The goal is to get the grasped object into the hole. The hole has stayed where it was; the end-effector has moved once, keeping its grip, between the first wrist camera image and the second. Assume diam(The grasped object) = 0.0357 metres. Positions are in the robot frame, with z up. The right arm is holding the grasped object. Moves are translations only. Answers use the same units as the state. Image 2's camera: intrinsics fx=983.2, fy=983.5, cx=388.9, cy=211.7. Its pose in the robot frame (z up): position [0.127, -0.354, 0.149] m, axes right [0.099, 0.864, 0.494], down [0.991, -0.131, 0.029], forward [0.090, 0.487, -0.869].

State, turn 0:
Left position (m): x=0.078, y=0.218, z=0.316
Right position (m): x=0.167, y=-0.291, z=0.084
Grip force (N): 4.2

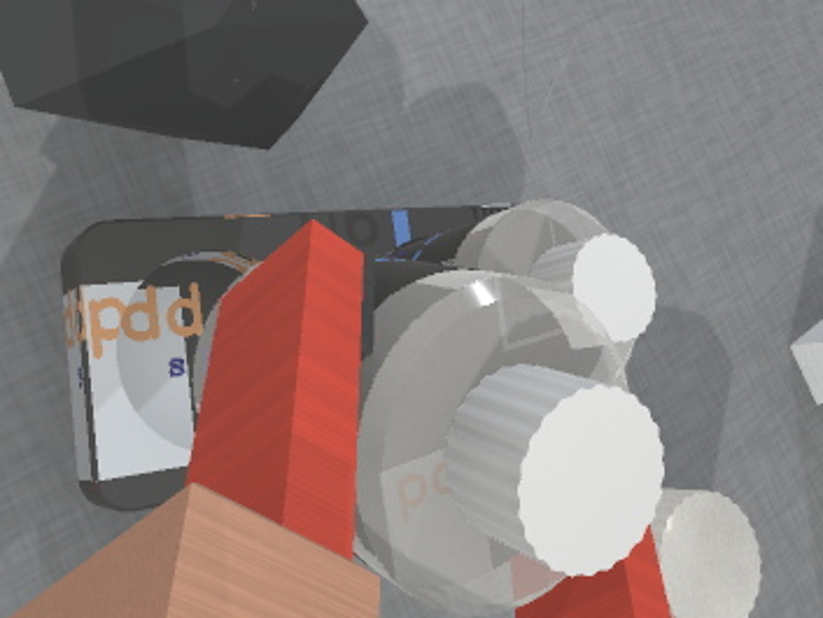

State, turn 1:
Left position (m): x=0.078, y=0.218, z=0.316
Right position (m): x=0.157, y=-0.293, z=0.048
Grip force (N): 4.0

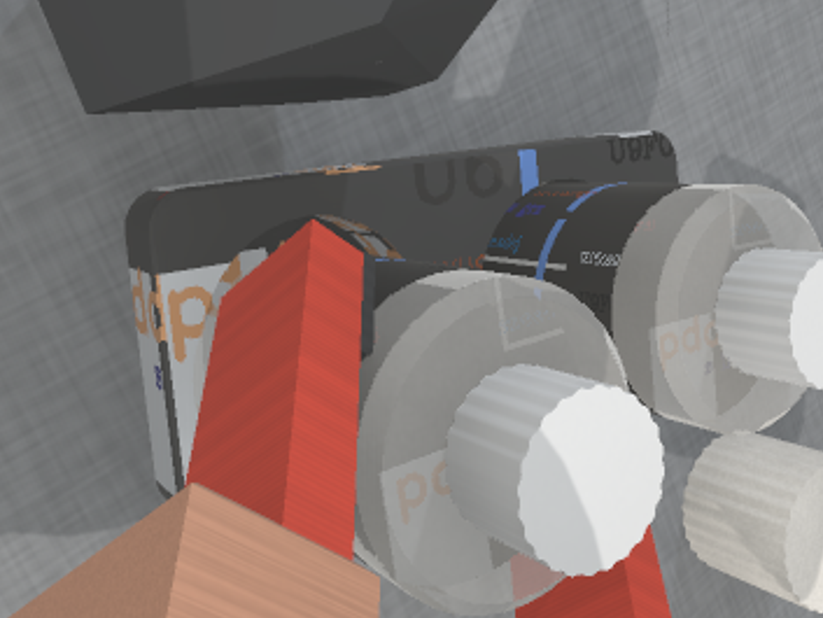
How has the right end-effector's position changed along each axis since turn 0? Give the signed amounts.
x=-0.010, y=-0.002, z=-0.036
